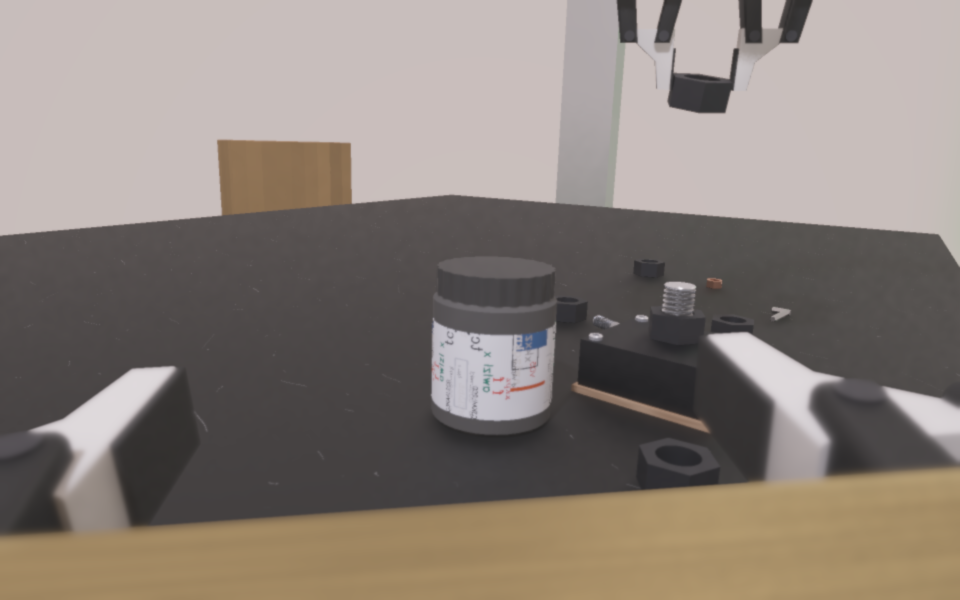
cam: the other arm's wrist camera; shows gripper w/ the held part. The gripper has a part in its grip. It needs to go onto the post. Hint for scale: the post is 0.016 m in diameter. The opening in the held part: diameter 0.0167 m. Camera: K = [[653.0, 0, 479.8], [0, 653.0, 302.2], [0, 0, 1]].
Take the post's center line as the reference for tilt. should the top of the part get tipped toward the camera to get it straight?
no

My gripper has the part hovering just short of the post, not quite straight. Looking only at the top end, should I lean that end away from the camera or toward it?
Away from the camera.

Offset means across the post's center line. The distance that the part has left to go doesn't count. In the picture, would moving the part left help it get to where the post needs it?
No

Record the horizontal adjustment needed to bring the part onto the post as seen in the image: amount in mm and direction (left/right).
2 mm right

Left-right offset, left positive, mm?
2 mm

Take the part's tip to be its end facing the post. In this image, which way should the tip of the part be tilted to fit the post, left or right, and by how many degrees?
Right, 7 degrees

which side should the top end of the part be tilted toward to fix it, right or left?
left

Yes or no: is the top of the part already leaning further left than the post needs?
no
